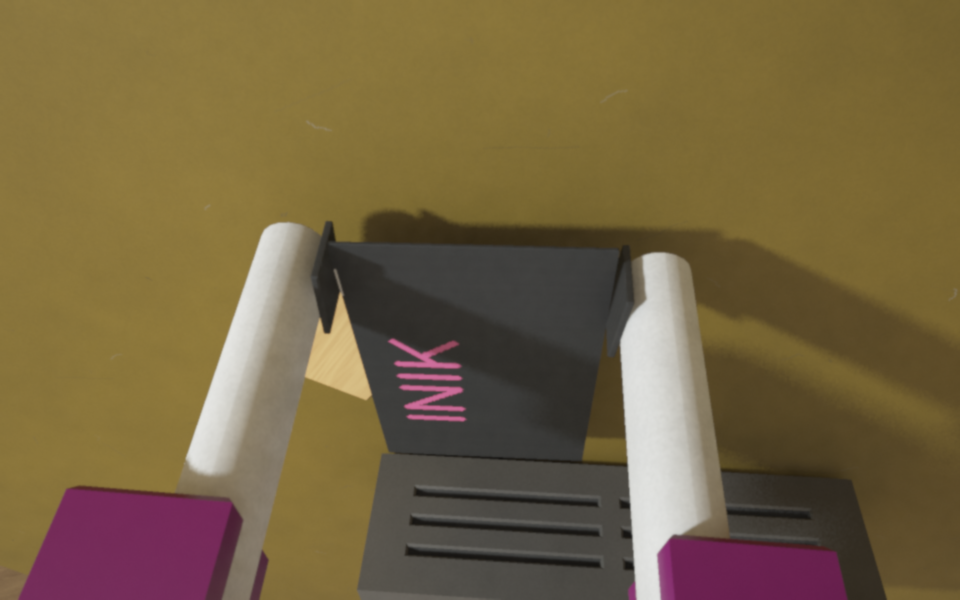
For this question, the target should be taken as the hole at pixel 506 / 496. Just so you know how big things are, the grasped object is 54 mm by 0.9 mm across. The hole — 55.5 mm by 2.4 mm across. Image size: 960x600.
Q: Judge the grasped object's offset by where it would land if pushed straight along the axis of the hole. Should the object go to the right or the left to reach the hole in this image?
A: The right
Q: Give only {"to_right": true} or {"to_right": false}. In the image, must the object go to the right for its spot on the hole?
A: {"to_right": true}
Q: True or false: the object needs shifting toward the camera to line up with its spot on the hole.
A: True
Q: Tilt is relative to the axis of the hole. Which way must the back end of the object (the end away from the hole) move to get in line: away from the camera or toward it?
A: Away from the camera
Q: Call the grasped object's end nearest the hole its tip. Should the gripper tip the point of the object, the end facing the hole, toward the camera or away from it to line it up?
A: Toward the camera
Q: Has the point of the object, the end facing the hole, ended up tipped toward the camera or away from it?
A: Away from it
